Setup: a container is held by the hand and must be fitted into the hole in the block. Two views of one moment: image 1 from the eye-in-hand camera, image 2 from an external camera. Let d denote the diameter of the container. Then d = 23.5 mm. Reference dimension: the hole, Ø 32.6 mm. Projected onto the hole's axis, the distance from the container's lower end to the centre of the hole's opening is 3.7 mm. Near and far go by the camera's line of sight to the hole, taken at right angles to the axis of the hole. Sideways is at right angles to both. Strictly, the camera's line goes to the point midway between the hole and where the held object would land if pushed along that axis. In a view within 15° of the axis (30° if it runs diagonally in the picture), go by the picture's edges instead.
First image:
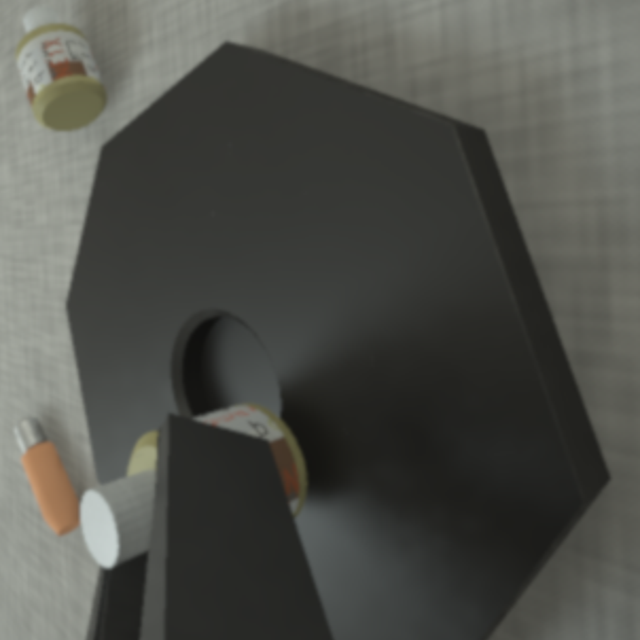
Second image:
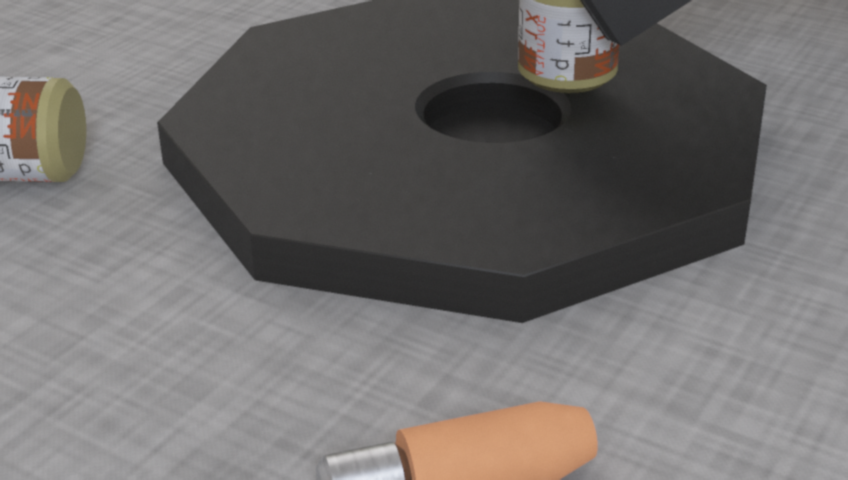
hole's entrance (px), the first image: (220, 388)
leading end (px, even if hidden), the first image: (266, 460)
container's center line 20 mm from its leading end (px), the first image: (190, 490)
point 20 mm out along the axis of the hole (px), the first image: (150, 408)
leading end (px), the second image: (567, 74)
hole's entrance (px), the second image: (492, 105)
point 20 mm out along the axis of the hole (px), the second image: (494, 26)
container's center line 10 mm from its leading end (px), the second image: (569, 35)
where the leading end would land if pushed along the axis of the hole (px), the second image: (566, 88)
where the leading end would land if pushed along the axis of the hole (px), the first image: (278, 455)
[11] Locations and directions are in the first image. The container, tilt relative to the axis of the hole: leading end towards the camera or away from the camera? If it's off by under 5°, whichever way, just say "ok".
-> ok
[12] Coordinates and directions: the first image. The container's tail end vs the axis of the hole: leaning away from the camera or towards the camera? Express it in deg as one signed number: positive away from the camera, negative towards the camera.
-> 0
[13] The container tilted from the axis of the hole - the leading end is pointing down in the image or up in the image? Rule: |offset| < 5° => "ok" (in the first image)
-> ok
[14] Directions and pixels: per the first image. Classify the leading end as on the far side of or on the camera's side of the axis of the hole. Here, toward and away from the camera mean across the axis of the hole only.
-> camera's side
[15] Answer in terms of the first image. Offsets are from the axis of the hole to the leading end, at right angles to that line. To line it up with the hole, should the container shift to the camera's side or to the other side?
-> the other side
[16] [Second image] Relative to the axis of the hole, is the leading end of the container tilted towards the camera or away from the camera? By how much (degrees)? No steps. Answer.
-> 0°
